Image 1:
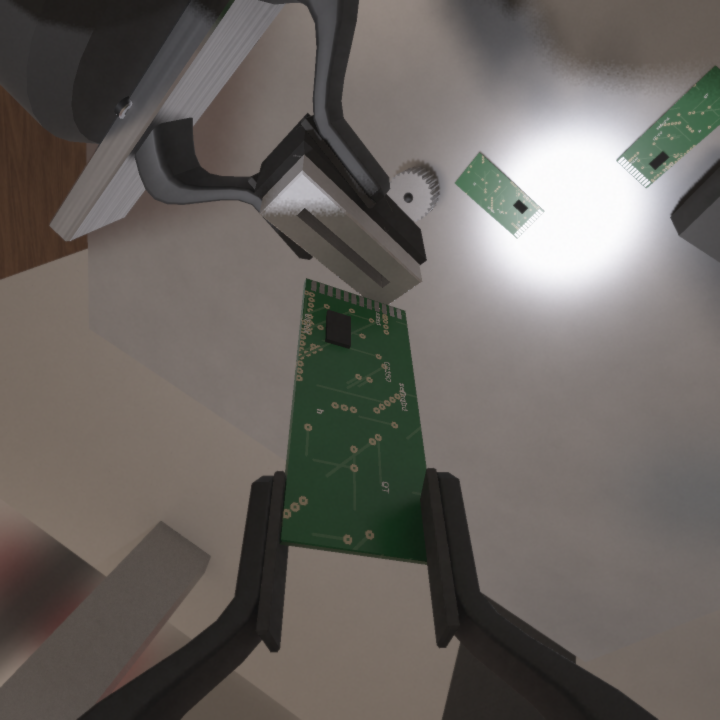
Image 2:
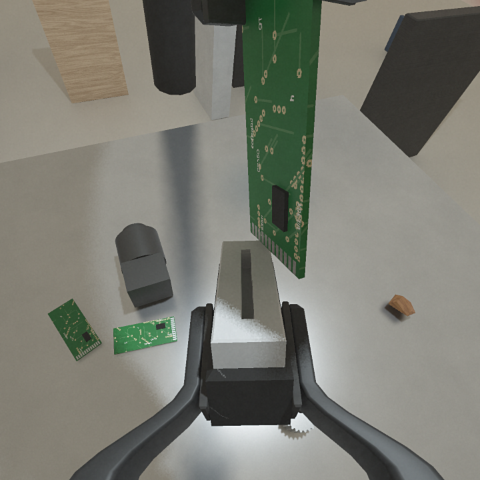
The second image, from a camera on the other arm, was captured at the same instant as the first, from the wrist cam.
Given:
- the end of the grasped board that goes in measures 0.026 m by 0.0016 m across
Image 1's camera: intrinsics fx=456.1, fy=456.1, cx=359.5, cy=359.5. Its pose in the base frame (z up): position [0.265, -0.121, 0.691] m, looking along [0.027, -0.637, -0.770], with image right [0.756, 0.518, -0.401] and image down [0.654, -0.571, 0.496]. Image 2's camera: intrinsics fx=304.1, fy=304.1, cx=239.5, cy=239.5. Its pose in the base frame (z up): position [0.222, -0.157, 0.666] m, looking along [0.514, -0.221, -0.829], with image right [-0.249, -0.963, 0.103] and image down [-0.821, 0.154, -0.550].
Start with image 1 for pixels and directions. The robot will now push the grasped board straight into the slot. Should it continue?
Not yet. Twist the grasped board 23 degrees clockwise, as seen from its rear end. Move the grasped board 2.0 mm left and 13.0 mm towards the camera. Then slide it straight in.
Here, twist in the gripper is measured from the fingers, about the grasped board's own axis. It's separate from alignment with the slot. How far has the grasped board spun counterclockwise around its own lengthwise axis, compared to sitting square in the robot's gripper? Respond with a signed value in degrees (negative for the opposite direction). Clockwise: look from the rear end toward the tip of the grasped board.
-24
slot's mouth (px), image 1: [346, 251]
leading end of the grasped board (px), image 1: [356, 296]
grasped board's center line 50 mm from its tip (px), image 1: [361, 487]
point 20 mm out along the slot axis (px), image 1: [347, 313]
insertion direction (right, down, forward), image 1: [-0.02, -0.75, 0.66]
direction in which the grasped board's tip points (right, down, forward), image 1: [-0.02, -0.73, 0.68]
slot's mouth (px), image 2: [246, 278]
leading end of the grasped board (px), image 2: [274, 252]
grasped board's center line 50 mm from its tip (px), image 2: [274, 16]
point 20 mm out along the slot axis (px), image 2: [244, 195]
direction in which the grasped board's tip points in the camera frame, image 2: [0.05, 0.87, 0.49]
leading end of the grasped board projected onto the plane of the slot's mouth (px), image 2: [274, 253]
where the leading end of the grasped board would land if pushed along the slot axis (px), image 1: [356, 295]
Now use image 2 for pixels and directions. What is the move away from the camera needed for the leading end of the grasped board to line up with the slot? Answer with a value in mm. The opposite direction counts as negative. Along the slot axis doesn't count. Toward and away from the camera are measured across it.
-11.3
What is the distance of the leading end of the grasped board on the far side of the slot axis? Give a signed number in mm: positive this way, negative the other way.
11.3
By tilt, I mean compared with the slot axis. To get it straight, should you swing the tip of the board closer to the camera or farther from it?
closer
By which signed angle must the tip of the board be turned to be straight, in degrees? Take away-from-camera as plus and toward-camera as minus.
-2°
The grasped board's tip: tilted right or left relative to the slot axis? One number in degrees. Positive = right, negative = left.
1
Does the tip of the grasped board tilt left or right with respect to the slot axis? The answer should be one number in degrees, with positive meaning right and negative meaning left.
1
